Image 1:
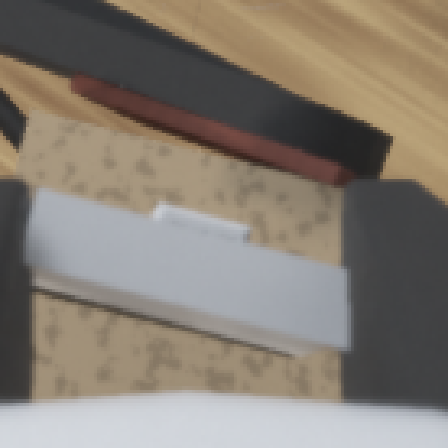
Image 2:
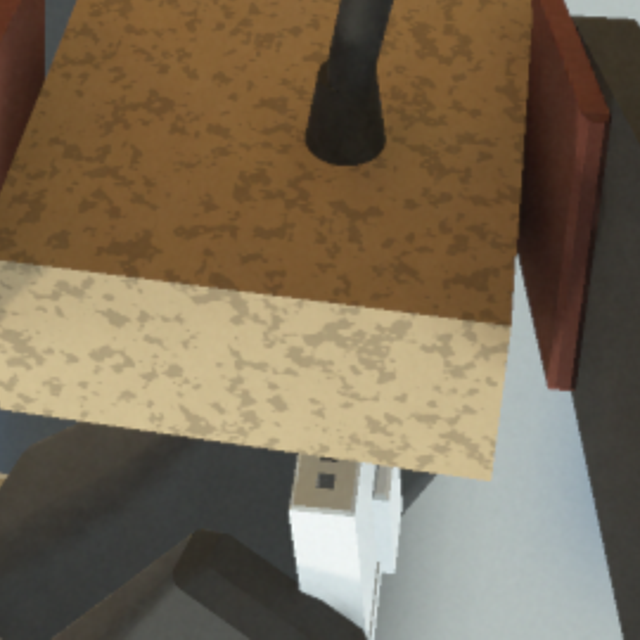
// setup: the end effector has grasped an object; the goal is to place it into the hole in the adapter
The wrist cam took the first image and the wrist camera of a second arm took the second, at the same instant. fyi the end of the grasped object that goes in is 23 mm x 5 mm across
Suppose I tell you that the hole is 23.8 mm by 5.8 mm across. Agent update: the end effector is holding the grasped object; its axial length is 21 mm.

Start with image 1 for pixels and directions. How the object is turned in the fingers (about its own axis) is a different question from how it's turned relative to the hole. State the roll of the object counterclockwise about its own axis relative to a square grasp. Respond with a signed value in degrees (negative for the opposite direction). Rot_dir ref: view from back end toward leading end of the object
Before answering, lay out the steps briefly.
Across its leading end, its midline runs from [33, 252] to [307, 325]
Square in the fingers, that would run from [28, 288] to [311, 290]
So it's rolled about 14° clockwise
So: -14
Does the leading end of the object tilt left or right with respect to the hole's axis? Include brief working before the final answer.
Leading end at [170, 289]
20 mm back along its center line: [191, 269]
If it were straight, that would be at [175, 288]
The difference has a component of 15.9 px right
At about 13.82 px/mm, that's 15.9 / 13.82 = 1.2 mm
Its back end leans asin(1.2 / 20) = 3° that way, so its leading end points left
So: Left
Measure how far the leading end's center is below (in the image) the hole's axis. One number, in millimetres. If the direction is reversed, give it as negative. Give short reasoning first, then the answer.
Leading end at [170, 289], hole at [169, 292]
Gap along the axis ≈ 11.4 mm
Pushed straight in, it lands at [168, 289]
Its miss has a component of 2.8 px up in the image
Scale that way ≈ 11.86 px/mm
Offset = 2.8 / 11.86 = 0.2 mm
So: -0.2
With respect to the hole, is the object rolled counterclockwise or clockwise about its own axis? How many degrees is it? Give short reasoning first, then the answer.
Across its leading end, its midline runs from [33, 252] to [307, 325]
Matched to the hole, that would run from [32, 254] to [307, 324]
So it's rolled about 1° clockwise
So: 1° clockwise
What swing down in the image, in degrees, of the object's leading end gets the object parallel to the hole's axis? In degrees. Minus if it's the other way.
-4
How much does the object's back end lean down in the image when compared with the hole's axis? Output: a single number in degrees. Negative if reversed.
-4
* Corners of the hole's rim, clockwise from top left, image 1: [44, 225], [311, 293], [296, 359], [27, 291]
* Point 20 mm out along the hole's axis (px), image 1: [174, 292]
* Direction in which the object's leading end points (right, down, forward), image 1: [-0.08, 0.26, 0.96]
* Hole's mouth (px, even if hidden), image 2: [340, 291]
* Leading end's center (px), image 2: [338, 389]
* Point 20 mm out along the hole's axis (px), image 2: [334, 452]
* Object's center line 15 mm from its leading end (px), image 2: [349, 496]
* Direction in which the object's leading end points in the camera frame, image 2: [-0.14, -0.75, -0.64]
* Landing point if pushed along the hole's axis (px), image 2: [342, 294]
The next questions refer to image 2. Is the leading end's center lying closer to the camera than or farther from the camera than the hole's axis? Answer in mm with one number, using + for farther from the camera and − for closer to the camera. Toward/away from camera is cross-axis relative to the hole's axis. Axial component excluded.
-0.2
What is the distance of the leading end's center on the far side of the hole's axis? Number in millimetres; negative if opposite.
-0.2
